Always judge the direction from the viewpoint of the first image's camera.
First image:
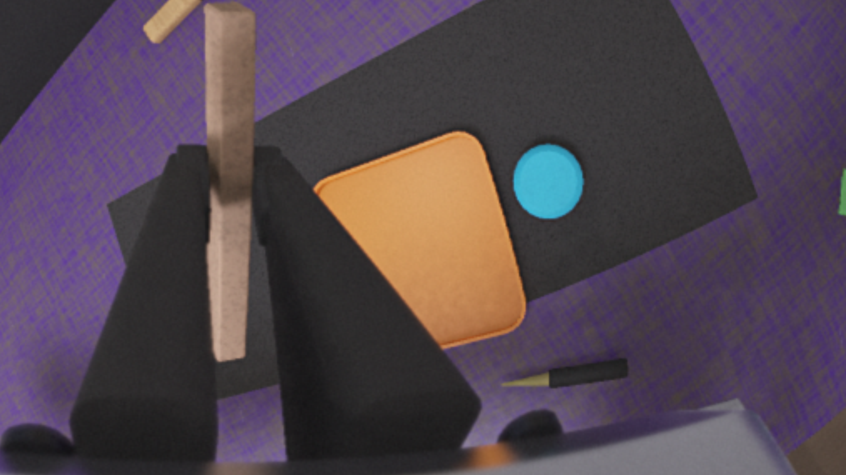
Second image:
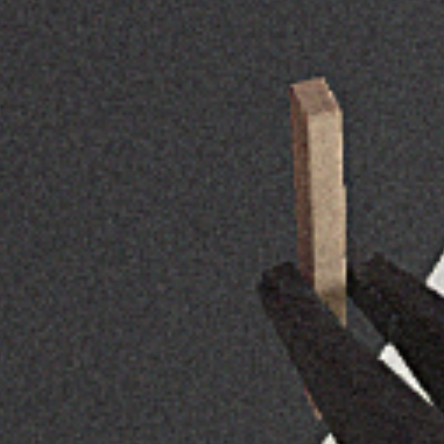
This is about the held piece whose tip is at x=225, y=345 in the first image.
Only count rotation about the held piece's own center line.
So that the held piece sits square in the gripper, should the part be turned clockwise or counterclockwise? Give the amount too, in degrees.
12 degrees clockwise
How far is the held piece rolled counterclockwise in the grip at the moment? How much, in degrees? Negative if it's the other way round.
+12
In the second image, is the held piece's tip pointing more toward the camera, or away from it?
Toward
